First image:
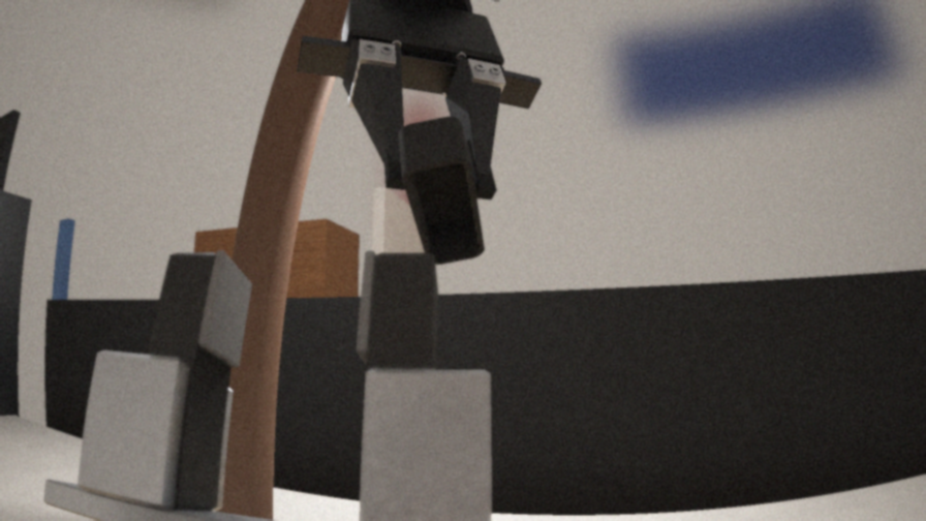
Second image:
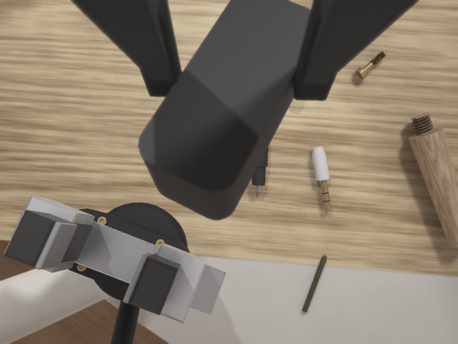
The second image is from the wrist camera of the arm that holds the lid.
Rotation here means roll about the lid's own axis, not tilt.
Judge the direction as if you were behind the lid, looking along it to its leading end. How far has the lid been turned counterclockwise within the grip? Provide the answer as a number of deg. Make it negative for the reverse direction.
-25
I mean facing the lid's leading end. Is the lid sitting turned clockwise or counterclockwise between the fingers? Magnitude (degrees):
Counterclockwise, 25°
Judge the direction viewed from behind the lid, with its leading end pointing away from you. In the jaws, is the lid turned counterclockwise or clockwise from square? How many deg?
Clockwise, 25°
